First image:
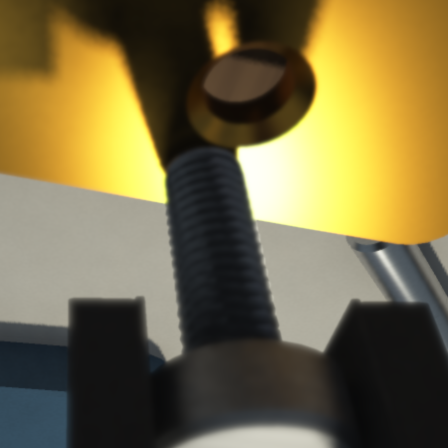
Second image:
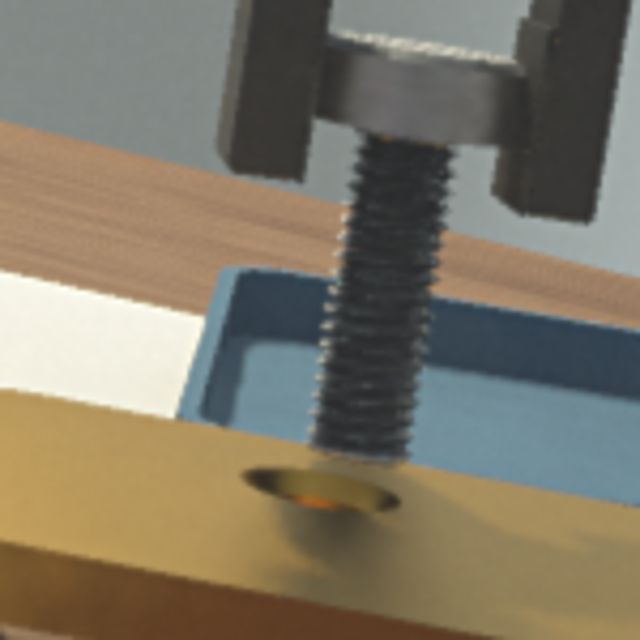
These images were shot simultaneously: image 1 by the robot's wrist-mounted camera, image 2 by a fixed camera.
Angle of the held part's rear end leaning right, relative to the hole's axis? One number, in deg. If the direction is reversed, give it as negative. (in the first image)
-0.5
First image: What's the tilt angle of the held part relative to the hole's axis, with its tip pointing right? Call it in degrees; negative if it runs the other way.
0.5
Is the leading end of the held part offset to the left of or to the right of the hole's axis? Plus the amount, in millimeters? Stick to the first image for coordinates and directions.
left, 7.2 mm
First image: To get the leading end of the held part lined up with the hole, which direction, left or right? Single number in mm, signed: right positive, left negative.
7.2
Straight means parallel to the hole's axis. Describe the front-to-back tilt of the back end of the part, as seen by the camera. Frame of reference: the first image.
Leaning away from the camera
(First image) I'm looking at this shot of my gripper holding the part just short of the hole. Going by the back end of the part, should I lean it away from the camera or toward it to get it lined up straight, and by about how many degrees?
Toward the camera, 2.6°
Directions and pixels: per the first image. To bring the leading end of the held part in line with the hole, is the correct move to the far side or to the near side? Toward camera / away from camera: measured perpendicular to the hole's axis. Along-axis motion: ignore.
near side
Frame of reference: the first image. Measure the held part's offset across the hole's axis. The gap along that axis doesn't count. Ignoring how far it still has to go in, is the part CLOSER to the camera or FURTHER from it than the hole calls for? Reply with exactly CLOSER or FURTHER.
FURTHER
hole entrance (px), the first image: (251, 98)
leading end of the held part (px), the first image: (203, 174)
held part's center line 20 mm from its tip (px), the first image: (225, 309)
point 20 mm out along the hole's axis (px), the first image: (286, 225)
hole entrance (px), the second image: (320, 489)
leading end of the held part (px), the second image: (357, 454)
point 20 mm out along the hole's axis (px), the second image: (359, 266)
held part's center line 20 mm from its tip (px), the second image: (392, 237)
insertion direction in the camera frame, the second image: [-0.16, 0.96, 0.22]
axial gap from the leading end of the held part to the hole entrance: 1.3 mm
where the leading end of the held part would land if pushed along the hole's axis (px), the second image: (354, 468)
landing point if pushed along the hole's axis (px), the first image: (201, 168)
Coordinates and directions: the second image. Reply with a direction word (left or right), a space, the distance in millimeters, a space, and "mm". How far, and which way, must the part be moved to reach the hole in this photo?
left 2.7 mm
